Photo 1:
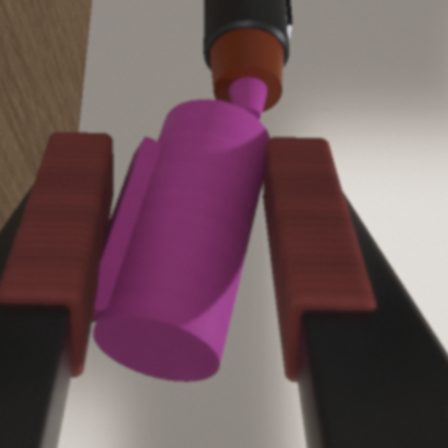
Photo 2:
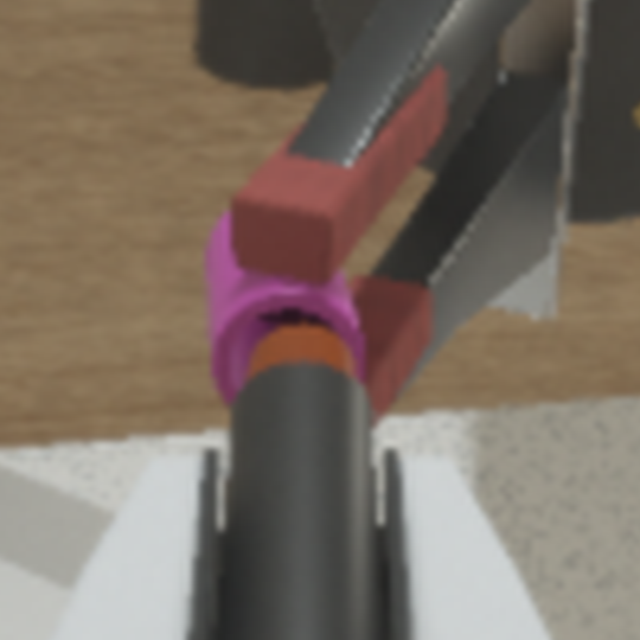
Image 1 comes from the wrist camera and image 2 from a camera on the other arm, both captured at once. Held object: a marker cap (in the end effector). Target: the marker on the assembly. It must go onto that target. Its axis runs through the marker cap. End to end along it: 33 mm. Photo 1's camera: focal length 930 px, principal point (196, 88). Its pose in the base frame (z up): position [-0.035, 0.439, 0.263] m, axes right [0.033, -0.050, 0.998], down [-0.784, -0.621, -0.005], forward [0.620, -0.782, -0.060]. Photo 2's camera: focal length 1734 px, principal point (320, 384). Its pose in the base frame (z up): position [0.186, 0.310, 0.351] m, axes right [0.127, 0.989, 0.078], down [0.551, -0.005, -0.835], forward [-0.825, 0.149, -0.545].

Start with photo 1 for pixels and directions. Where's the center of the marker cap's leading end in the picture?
(217, 134)
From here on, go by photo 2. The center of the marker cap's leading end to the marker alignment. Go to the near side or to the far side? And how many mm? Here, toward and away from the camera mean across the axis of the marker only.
4.4 mm to the near side
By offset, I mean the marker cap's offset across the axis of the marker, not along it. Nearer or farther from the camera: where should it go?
nearer
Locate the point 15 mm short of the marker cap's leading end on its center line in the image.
(280, 312)
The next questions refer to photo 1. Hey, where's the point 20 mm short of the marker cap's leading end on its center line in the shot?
(183, 254)
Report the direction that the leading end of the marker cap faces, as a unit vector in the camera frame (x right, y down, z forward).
[0.23, -0.73, 0.64]
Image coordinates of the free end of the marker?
(248, 116)
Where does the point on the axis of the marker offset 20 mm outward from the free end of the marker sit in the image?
(253, 230)
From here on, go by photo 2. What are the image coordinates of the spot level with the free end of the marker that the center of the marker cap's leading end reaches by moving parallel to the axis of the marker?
(288, 377)
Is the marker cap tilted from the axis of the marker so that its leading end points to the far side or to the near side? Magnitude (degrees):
13° to the near side
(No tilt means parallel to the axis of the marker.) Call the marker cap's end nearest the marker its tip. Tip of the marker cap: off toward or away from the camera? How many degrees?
Toward, 13°
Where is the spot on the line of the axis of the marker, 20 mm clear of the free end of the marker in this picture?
(302, 237)
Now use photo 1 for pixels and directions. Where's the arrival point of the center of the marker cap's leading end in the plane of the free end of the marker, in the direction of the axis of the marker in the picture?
(217, 122)
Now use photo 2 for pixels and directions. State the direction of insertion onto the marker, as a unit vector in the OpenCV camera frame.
[0.00, 0.57, -0.82]
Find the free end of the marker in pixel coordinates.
(302, 340)
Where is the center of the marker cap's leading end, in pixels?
(288, 363)
